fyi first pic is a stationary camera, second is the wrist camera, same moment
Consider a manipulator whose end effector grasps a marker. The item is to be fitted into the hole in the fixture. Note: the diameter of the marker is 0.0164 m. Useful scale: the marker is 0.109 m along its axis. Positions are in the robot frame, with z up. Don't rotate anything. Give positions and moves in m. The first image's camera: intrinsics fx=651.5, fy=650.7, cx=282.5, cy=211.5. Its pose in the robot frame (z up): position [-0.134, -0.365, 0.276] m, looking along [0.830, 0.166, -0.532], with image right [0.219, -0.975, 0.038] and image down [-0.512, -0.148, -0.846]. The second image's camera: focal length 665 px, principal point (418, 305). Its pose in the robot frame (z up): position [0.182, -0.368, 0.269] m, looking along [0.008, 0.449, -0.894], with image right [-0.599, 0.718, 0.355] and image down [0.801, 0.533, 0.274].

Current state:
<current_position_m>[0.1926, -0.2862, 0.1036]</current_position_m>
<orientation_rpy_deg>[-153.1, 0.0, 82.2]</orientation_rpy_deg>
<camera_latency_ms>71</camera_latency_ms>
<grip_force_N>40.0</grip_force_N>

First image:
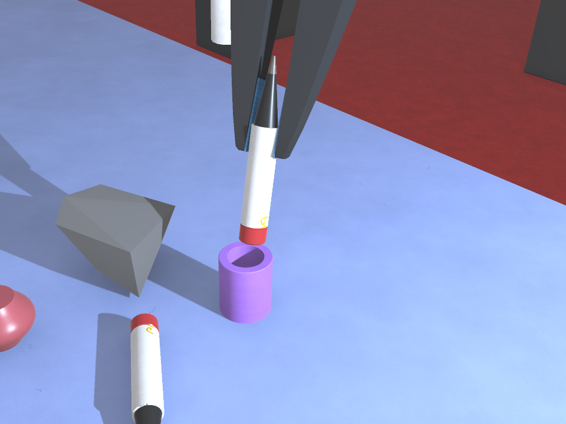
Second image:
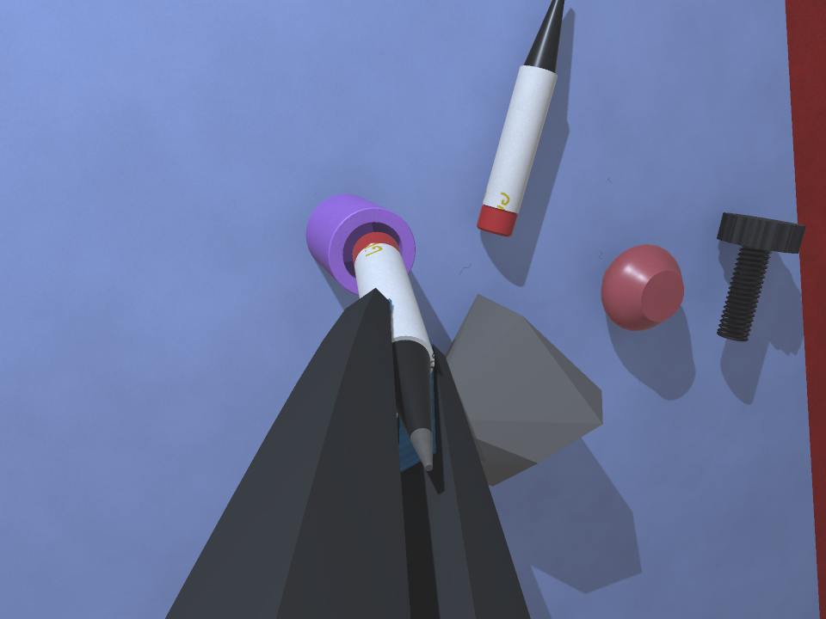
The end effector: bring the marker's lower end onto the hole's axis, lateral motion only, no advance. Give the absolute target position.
[0.1931, -0.2822, 0.1036]
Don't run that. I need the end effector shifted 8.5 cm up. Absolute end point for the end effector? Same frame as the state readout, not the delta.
[0.1926, -0.2862, 0.1886]
